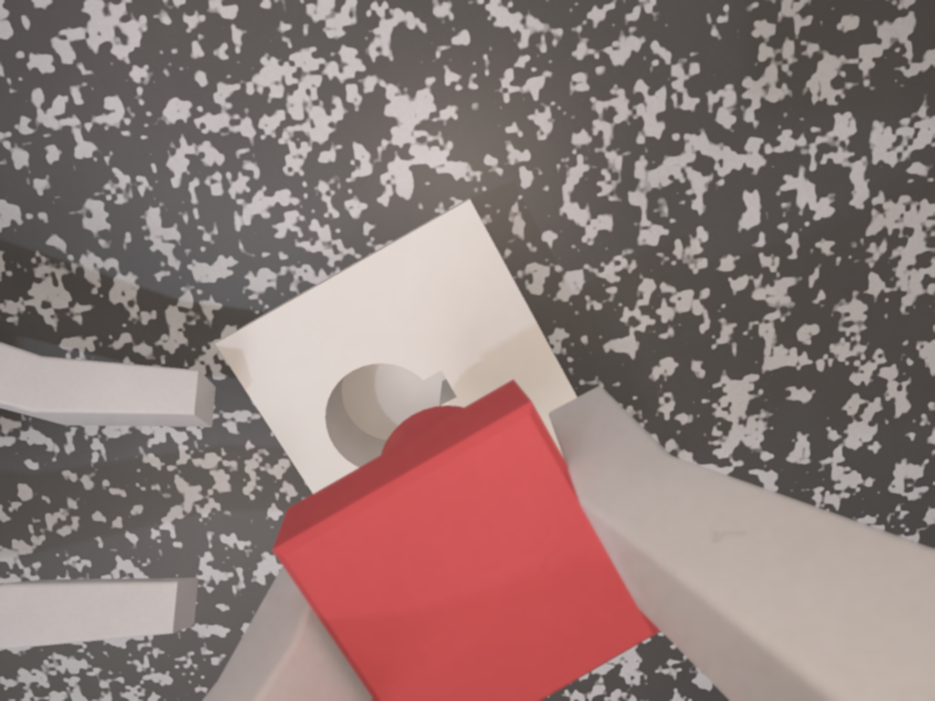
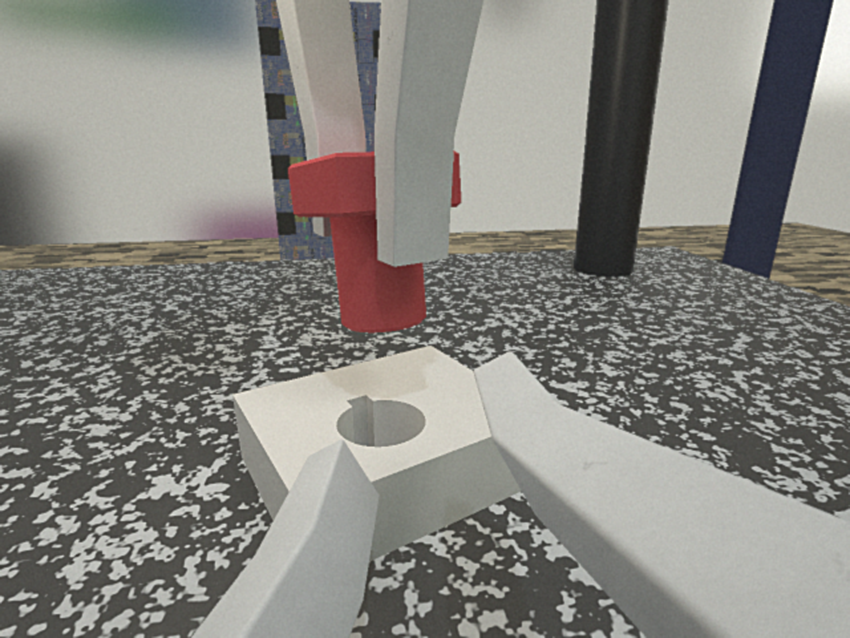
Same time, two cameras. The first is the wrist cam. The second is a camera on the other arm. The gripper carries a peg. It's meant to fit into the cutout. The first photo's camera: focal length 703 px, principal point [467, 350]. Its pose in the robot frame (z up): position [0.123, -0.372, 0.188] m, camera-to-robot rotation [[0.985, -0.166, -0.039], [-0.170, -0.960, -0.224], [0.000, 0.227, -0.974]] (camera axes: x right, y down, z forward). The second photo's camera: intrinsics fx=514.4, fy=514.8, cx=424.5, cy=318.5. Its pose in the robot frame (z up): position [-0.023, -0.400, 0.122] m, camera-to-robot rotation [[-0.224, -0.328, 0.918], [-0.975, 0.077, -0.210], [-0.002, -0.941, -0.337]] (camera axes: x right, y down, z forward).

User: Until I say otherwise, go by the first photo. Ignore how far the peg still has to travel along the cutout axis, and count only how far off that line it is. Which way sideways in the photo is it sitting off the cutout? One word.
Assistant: right

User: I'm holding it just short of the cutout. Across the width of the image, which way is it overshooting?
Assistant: To the right.

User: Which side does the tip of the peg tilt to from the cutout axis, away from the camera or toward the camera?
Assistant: Away

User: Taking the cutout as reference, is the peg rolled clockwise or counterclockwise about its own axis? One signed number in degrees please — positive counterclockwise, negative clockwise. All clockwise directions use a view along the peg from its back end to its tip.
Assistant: 0

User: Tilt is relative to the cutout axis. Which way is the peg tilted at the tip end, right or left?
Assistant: Left
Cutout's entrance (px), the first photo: [382, 419]
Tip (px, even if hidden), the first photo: [446, 469]
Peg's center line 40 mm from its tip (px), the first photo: [471, 580]
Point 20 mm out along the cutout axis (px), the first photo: [369, 455]
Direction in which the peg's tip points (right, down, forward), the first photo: [-0.11, -0.17, 0.98]
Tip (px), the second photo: [384, 322]
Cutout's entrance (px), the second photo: [381, 421]
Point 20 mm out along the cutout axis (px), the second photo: [378, 353]
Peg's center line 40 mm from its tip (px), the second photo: [371, 173]
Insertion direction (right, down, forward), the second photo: [0.00, 0.94, 0.34]
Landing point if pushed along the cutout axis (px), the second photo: [386, 396]
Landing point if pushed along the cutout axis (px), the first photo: [449, 425]

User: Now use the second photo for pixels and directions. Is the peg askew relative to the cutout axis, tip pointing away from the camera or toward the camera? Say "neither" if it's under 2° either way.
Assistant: Toward

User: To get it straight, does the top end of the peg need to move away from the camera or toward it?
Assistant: Toward
